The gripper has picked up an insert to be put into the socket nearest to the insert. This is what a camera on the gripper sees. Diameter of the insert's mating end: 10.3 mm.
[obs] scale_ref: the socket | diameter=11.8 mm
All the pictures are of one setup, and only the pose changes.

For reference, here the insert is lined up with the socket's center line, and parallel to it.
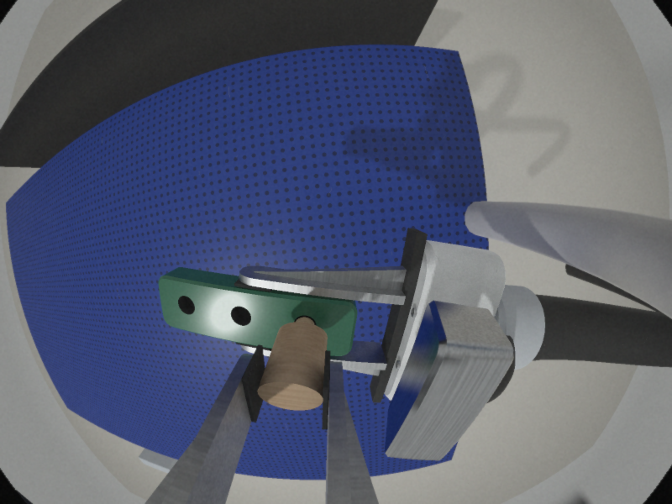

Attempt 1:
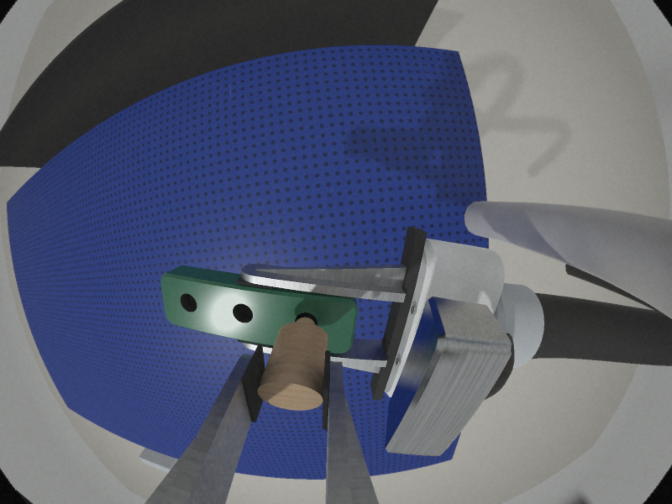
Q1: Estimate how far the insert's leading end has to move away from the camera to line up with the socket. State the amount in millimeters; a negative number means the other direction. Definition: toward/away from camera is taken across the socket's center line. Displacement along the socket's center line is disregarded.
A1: -0.6

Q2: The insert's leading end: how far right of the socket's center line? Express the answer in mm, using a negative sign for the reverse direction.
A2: 0.1

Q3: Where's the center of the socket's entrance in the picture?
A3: (306, 322)

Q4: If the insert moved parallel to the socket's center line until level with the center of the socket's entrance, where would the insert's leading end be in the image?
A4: (306, 323)

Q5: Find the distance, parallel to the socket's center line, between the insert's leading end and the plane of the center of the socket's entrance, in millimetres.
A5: 2.1 mm

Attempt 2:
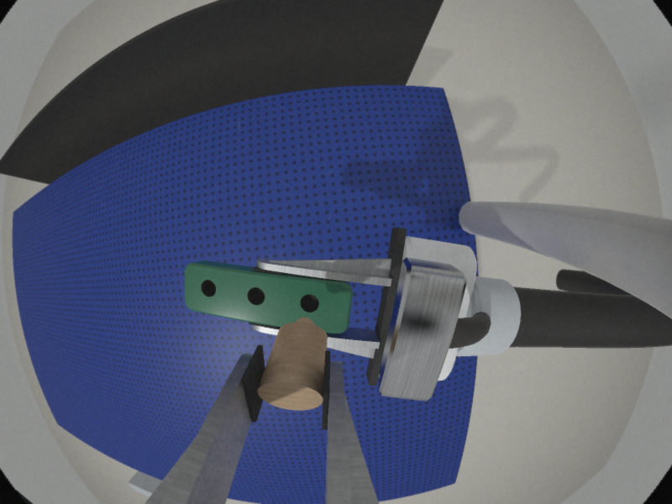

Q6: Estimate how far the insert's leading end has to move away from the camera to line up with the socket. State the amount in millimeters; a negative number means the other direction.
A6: -3.4

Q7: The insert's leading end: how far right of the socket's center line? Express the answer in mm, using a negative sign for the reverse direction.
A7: 1.2

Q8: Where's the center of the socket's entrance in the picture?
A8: (309, 303)

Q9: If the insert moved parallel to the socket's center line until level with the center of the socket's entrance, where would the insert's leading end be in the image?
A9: (309, 309)

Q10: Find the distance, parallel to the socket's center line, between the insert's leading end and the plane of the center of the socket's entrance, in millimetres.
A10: 28.7 mm

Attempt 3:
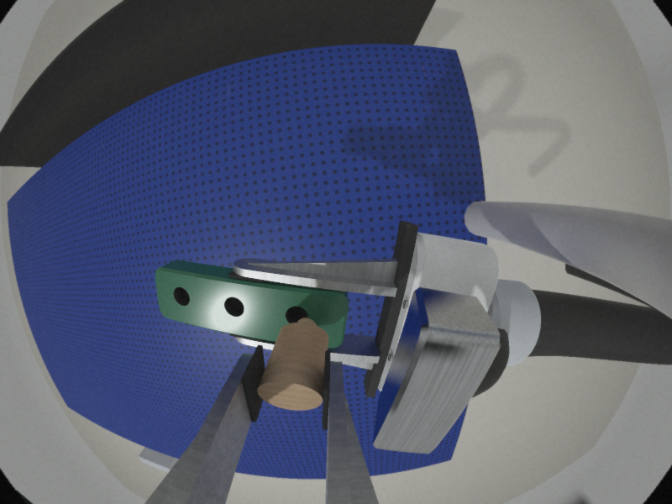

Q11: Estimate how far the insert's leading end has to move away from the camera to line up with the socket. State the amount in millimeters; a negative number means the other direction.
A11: -2.7

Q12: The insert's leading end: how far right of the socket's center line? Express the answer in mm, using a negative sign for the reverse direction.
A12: 6.1

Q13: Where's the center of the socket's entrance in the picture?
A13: (296, 316)

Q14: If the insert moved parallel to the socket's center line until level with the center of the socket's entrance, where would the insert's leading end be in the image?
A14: (306, 323)

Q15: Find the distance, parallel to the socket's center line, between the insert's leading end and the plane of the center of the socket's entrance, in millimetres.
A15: 2.5 mm

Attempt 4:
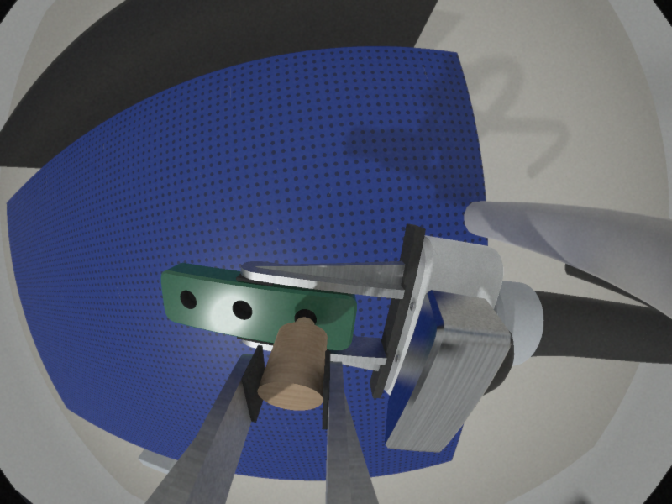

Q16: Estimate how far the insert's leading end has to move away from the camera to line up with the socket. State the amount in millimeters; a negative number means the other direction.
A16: -2.1

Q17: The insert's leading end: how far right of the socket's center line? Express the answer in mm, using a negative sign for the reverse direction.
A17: 0.4

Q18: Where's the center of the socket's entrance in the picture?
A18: (305, 319)

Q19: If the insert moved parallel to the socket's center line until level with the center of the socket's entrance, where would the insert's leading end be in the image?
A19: (305, 322)

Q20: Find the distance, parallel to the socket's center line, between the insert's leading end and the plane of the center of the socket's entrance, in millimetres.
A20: 2.9 mm

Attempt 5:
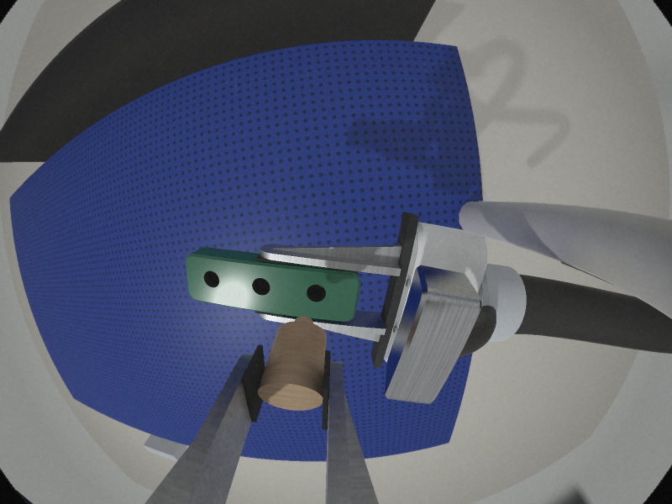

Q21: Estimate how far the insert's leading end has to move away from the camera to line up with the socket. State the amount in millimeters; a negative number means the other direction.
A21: -4.8

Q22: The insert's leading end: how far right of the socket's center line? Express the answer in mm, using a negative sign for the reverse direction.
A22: -3.6

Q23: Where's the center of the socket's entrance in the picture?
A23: (316, 293)

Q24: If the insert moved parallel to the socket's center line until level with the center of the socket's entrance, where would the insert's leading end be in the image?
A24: (309, 299)

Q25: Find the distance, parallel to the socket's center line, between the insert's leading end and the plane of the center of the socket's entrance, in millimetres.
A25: 28.4 mm

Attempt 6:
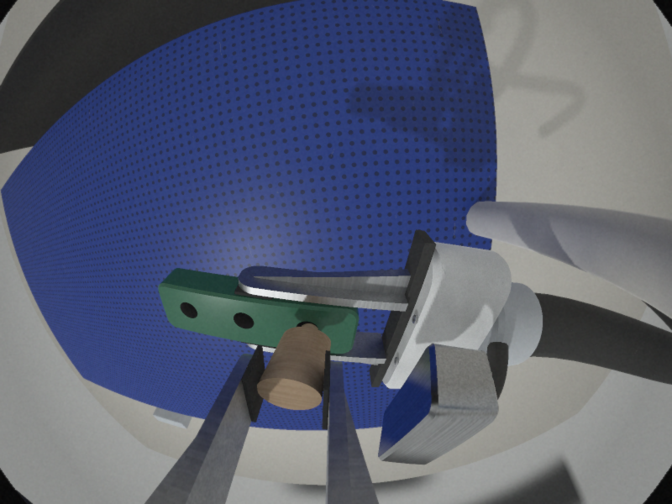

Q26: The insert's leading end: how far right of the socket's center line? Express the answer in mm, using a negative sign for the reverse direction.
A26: 1.4

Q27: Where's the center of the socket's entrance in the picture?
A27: (307, 329)

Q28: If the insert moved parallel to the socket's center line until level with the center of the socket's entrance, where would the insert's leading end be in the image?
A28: (309, 329)

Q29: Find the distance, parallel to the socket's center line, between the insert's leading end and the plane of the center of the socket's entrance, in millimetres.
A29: 1.7 mm
